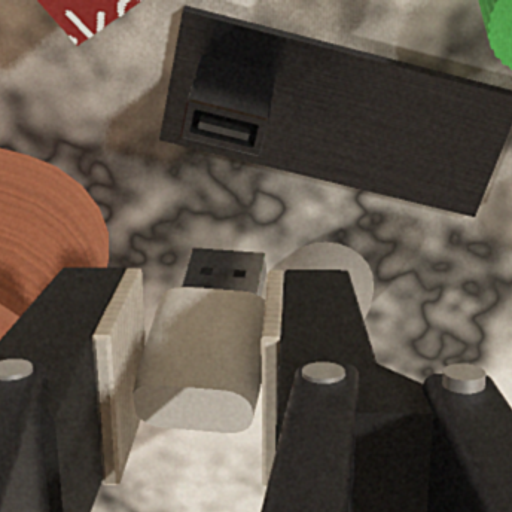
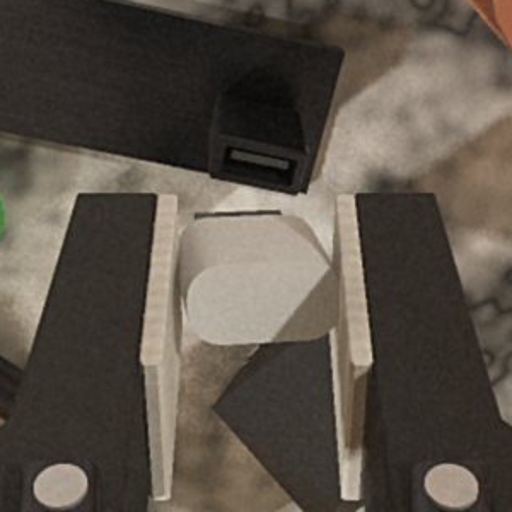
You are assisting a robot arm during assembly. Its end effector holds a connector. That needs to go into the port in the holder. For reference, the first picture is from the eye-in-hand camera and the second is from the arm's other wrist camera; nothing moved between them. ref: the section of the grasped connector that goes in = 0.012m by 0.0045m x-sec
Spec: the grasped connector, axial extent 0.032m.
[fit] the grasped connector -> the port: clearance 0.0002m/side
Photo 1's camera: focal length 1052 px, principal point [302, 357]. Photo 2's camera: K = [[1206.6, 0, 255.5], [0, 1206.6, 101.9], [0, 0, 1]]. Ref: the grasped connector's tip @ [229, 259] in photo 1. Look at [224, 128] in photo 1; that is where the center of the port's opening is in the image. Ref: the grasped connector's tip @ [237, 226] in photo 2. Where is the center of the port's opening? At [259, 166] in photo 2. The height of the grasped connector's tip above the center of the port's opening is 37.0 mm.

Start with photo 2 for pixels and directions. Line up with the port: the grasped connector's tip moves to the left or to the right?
right
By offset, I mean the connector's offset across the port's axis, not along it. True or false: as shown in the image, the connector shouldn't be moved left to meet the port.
True
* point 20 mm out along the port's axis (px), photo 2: [264, 214]
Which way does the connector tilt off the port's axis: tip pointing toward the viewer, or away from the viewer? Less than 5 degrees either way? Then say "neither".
away
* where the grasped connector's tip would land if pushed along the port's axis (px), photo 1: [248, 157]
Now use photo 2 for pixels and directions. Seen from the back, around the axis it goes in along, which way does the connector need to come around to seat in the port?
Clockwise
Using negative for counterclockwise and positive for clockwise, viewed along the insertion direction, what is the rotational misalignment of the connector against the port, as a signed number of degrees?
-14°
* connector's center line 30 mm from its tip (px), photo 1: [195, 396]
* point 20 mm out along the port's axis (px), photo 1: [212, 178]
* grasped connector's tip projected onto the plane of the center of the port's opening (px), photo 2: [232, 134]
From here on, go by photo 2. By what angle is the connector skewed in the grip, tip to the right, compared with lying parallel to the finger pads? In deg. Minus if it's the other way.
-6
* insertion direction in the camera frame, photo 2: [-0.04, -0.31, 0.95]
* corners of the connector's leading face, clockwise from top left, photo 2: [193, 212], [280, 208], [280, 240], [194, 244]
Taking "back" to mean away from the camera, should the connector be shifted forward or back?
back
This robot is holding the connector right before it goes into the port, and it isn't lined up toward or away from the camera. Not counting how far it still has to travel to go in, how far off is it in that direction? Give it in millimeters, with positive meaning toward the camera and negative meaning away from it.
+6.0 mm
